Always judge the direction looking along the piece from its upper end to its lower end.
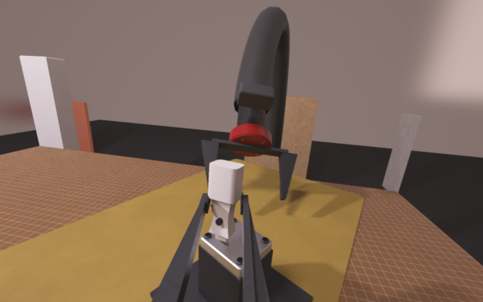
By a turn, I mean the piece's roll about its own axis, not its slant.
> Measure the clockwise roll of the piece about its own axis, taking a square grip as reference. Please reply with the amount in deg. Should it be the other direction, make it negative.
+25
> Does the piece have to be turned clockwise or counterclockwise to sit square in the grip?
counterclockwise
